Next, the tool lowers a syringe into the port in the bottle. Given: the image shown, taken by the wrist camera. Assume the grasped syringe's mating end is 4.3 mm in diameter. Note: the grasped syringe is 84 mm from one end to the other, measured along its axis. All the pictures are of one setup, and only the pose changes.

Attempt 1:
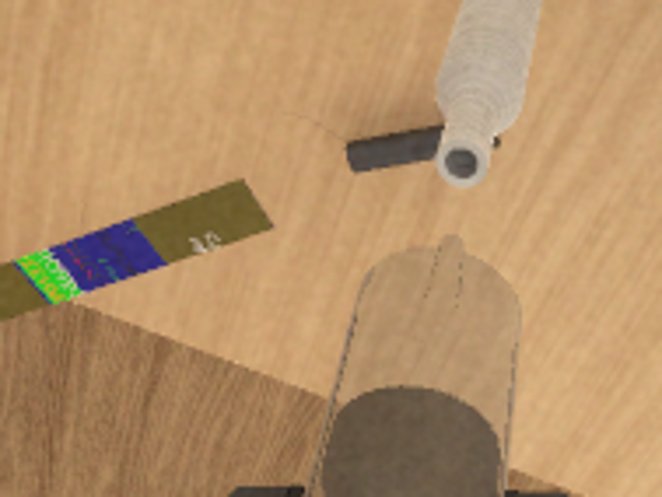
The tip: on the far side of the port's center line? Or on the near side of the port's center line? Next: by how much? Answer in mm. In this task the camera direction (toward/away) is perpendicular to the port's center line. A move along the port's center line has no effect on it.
far side, 6.2 mm
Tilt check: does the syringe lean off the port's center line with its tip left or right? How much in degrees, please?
left, 2 degrees
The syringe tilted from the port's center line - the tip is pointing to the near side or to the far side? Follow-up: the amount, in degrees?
near side, 2 degrees

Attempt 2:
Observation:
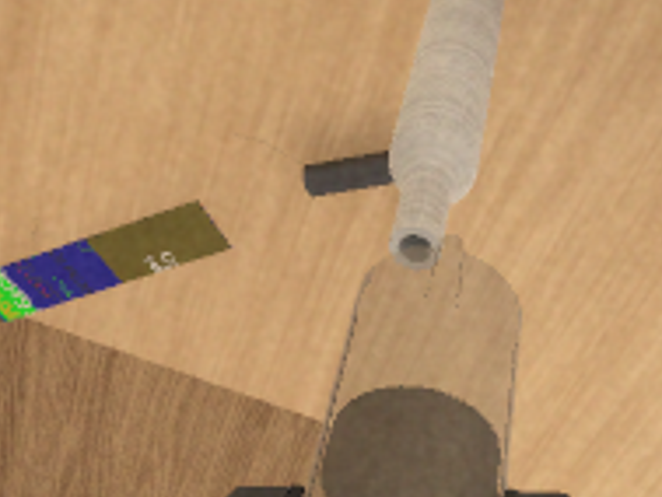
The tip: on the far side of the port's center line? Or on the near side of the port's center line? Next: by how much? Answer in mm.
near side, 3.4 mm
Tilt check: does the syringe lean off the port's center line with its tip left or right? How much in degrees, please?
0 degrees
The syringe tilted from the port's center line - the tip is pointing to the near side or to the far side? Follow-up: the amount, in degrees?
0 degrees

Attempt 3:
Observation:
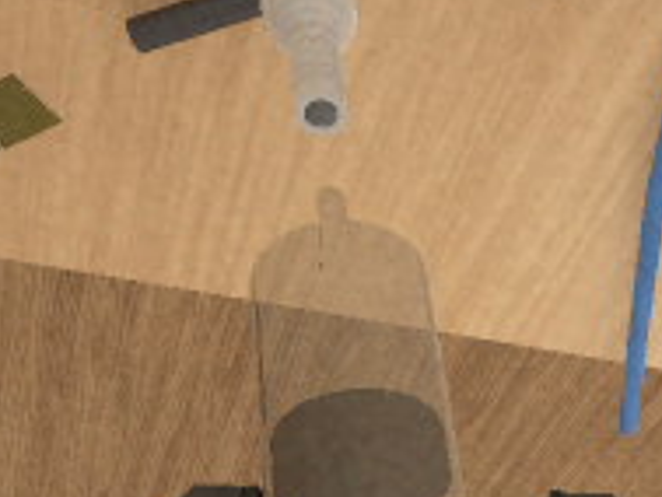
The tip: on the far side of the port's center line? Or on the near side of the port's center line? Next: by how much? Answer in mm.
far side, 0.1 mm
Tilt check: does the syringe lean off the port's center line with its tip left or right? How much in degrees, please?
0 degrees
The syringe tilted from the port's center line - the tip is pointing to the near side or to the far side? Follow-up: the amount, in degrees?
0 degrees

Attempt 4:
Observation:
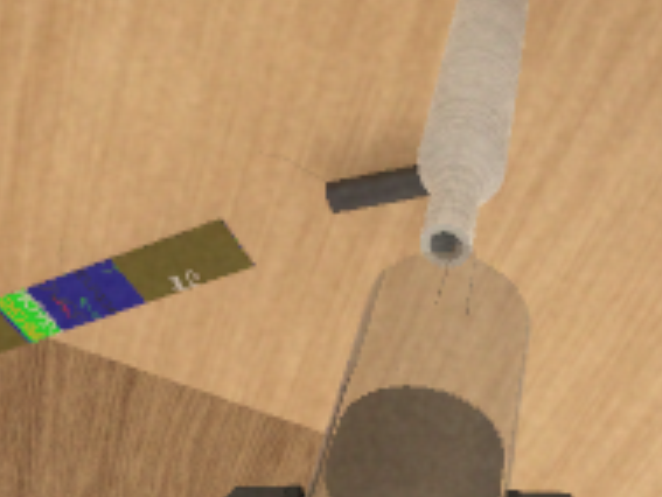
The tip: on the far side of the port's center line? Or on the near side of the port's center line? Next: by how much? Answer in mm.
near side, 1.2 mm
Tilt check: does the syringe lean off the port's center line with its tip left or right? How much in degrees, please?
right, 1 degree

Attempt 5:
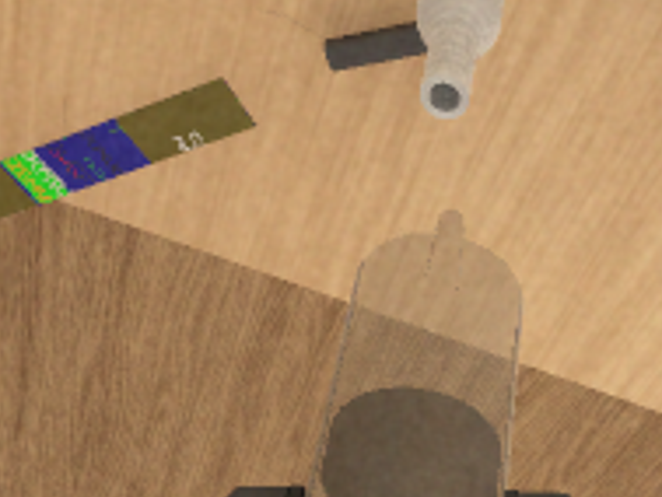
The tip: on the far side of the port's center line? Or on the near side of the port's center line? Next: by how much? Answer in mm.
far side, 0.7 mm
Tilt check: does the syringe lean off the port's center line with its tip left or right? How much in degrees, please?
0 degrees
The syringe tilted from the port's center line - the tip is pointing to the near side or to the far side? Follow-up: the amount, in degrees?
0 degrees
